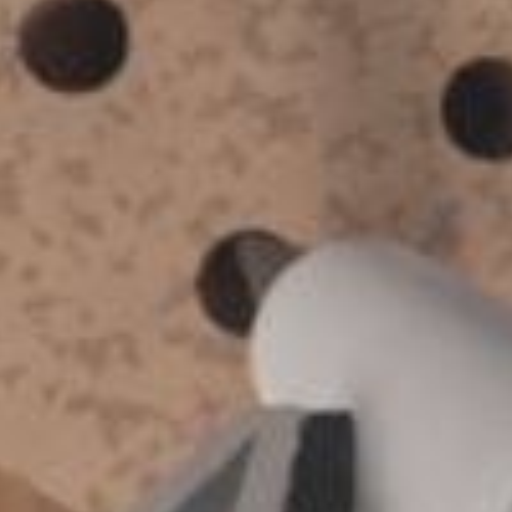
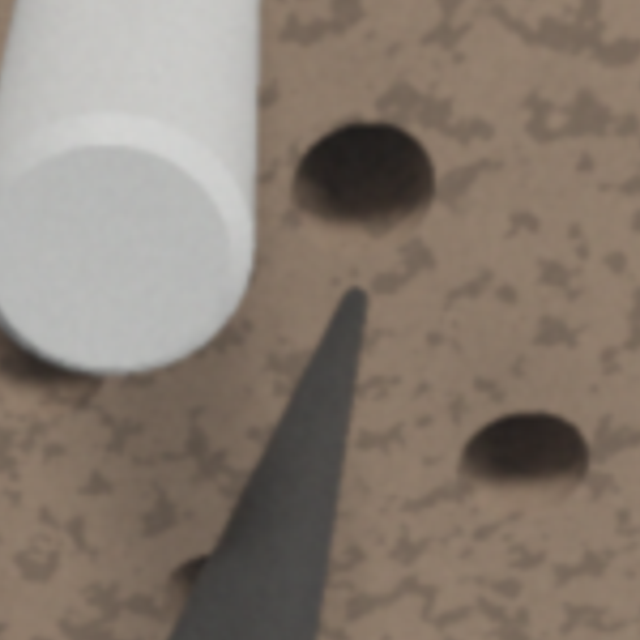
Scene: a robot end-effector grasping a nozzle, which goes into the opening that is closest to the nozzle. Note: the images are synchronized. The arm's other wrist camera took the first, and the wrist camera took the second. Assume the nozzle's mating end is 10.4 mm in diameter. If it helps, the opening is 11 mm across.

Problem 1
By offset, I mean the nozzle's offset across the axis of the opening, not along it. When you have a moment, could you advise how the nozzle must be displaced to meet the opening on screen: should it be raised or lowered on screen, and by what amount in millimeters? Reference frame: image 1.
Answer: Lowered, 4.3 mm
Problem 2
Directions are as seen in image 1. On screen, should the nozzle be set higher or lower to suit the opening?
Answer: lower
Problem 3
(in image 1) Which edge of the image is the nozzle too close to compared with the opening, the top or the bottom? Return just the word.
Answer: top
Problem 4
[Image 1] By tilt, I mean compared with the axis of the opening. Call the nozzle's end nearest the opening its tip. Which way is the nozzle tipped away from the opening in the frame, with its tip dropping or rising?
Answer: rising
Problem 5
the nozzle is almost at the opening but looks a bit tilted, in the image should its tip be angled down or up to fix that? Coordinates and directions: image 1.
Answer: its tip should be angled down.
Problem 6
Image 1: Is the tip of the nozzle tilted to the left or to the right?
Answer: The tip is tilted to the left.
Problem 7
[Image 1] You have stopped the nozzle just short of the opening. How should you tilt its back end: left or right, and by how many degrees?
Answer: Left, 11°
